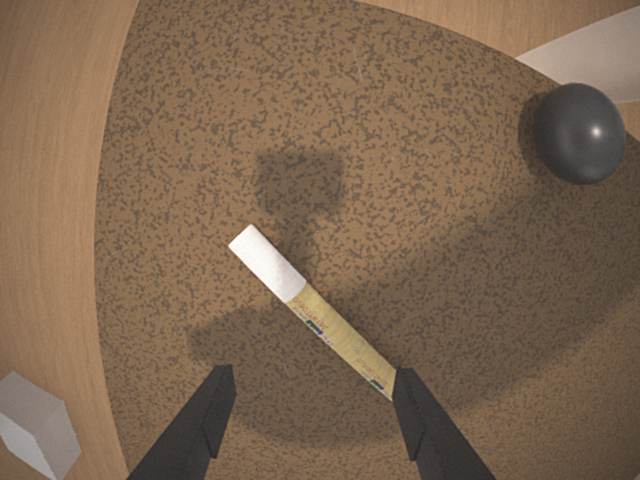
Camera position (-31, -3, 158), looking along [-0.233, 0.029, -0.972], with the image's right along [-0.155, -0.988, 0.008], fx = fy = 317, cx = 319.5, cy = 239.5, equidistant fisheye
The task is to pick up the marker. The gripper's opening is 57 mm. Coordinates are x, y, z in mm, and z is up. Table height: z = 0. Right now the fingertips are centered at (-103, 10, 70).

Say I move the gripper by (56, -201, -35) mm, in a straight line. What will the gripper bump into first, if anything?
The ball

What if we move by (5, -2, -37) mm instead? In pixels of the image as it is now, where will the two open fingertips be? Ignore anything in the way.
(254, 321) and (380, 322)

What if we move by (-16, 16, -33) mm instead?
(228, 364) and (347, 369)
